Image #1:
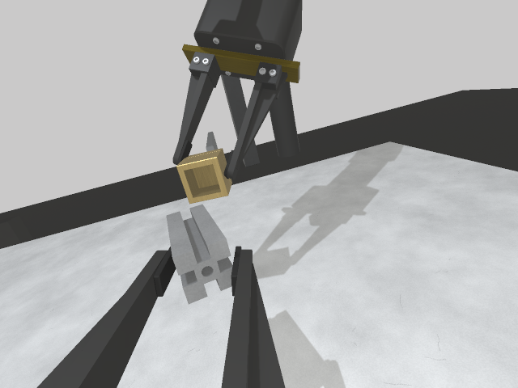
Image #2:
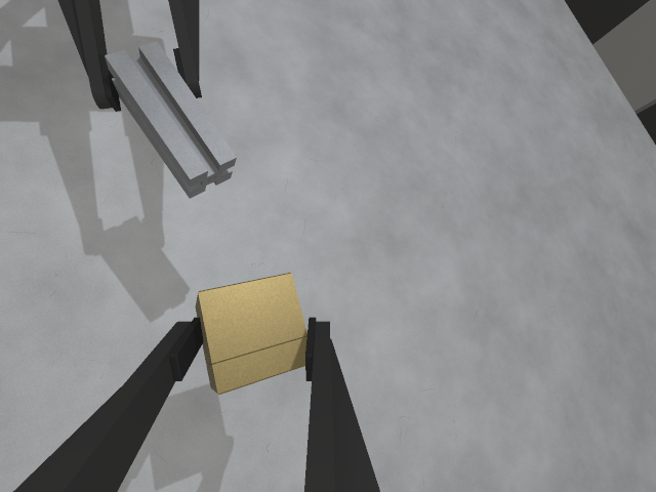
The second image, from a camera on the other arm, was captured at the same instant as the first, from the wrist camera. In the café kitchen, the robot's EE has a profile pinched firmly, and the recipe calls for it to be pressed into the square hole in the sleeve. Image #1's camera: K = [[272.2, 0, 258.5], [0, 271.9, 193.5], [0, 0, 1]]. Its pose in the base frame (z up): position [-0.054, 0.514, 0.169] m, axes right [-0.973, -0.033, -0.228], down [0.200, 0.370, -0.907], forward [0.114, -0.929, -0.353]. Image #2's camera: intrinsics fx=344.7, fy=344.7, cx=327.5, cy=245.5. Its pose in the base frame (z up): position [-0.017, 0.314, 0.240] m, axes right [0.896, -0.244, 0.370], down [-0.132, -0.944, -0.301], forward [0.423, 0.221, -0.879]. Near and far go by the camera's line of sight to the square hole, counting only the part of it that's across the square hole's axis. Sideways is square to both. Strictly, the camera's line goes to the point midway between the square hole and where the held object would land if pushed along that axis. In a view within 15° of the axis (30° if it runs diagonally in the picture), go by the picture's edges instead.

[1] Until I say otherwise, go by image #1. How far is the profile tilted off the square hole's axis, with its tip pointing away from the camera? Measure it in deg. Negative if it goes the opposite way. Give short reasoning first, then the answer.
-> Tip at (189, 226)
50 mm back along its center line: (205, 266)
If it were straight, that would be at (158, 288)
The difference has a component of 32.9 px toward the camera
At about 2.13 px/mm, that's 32.9 / 2.13 = 15.4 mm
Its back end leans asin(15.4 / 50) = 18° that way, so its tip points away from the camera
So: 18
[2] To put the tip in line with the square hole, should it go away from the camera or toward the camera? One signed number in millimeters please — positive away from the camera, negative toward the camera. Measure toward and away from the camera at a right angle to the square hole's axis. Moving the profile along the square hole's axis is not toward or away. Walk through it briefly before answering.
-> Image #1: tip at (189, 226), square hole at (202, 181)
Image #2: tip at (212, 178), square hole at (240, 289)
Let g be the gap along the axis, d the offset away from image #1's camera, and s the offset to the right in image #1
s ≈ 6.6 mm
In image #1 it looks 24.9 mm out along the axis: 0.38 g + 0.92 d - 0.04 s = 24.9
In image #2 it looks 46.3 mm out along the axis: 0.99 g - 0.13 d - 0.09 s = 46.3
Solving: g = 48.3 mm, d = 7.4 mm
So: -7.4
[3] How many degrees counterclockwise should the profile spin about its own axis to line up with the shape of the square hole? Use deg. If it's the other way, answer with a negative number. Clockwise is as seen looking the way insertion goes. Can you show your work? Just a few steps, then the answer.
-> Across its tip, its midline runs from (171, 232) to (207, 220)
Matched to the square hole, that would run from (171, 232) to (207, 219)
So it's rolled about 2° clockwise
So: 2
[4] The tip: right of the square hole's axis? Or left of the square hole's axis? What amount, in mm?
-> Right, 6.6 mm
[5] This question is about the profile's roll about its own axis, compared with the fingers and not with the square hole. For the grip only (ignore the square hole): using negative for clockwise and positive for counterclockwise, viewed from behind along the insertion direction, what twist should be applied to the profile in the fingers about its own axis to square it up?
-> -12°
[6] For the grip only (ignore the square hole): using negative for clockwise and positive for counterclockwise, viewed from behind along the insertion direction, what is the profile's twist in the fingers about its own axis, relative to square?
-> 12°
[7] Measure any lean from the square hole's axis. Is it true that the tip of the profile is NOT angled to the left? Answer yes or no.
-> no
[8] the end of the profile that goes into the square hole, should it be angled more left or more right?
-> right
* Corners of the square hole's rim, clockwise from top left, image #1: (183, 170), (212, 164), (221, 191), (193, 197)
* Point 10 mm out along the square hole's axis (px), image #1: (199, 186)
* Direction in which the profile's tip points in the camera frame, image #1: [-0.35, -0.20, 0.91]
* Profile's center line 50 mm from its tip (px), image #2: (141, 75)
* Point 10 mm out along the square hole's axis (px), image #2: (234, 262)
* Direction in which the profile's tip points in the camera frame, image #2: [0.56, 0.82, 0.02]
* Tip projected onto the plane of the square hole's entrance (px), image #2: (237, 294)
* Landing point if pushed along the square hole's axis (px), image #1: (206, 194)
